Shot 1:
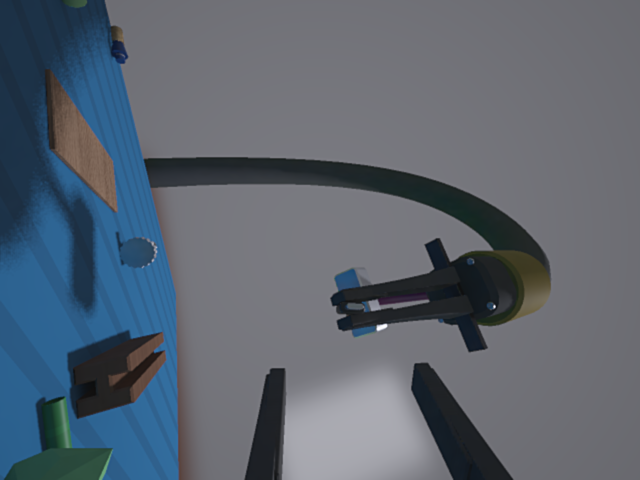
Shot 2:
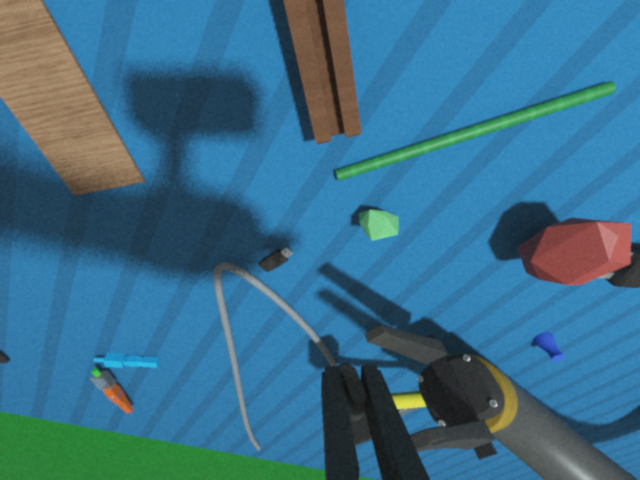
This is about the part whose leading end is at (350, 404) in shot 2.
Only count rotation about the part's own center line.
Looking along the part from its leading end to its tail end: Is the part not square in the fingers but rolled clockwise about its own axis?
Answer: yes
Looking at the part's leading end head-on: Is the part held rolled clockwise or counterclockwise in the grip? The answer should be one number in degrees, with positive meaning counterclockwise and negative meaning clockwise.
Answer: -16
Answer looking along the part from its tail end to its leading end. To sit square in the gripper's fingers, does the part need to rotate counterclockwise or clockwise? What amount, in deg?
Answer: clockwise, 16°
